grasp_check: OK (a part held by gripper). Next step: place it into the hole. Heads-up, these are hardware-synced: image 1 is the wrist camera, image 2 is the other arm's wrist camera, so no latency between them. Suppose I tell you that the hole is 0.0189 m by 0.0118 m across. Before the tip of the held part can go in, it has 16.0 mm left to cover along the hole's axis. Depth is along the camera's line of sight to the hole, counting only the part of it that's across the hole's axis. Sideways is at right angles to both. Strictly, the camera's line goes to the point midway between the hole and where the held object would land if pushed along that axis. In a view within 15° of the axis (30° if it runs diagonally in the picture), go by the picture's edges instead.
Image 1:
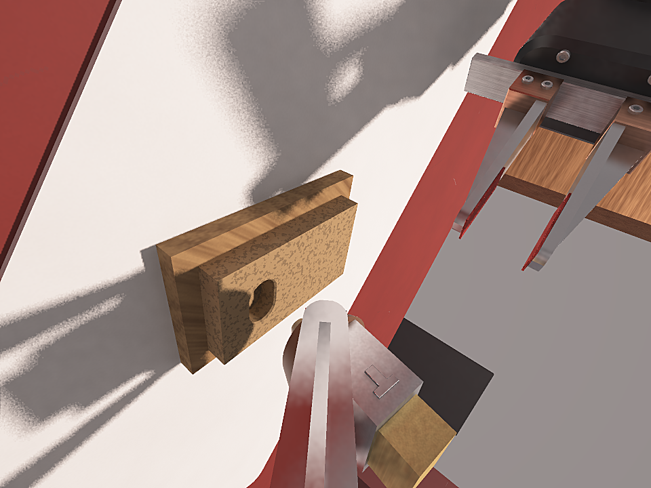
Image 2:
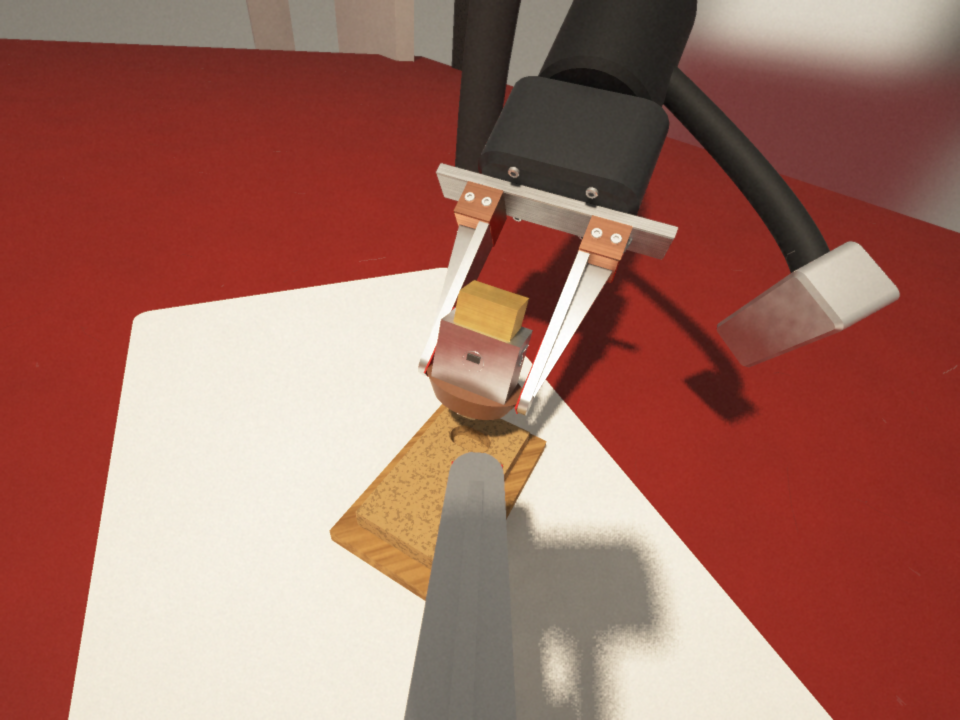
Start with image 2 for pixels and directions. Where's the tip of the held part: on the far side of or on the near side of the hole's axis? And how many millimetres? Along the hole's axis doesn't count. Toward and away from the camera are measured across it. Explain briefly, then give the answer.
Image 2: tip at (467, 413), hole at (470, 437)
Image 1: tip at (298, 328), hole at (263, 302)
Let g be the gap along the axis, d the offset away from image 2's camera, and s the offset to the right in image 2
s ≈ -2.5 mm
In image 2 it looks 9.9 mm out along the axis: 0.64 g + 0.77 d + 0.01 s = 9.9
In image 1 it looks 15.1 mm out along the axis: 0.87 g - 0.08 d - 0.49 s = 15.1
Solving: g = 15.9 mm, d = -0.3 mm
Answer: 0.3 mm to the near side
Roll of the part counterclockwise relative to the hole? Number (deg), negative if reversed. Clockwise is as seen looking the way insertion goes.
6
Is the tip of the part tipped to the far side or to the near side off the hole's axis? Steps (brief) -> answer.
If it were straight, the part would be seen about 43° from end-on
It's seen about 53° from end-on
Its back end leans 53 - 43 = 10° to the far side, so its tip points to the near side
Answer: near side
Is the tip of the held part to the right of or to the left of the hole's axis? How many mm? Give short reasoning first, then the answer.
Tip at (467, 413), hole at (470, 437)
Gap along the axis ≈ 16.0 mm
Pushed straight in, it lands at (464, 438)
Its miss has a component of 5.7 px left
Scale that way ≈ 2.23 px/mm
Offset = 5.7 / 2.23 = 2.6 mm
Answer: 2.6 mm left
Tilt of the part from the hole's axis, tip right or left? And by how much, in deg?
5° left
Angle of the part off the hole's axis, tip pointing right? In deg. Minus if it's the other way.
-5
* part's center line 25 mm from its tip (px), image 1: (347, 382)
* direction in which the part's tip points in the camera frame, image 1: [-0.64, -0.51, 0.57]
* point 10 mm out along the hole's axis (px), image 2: (472, 423)
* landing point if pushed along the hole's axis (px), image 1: (266, 304)
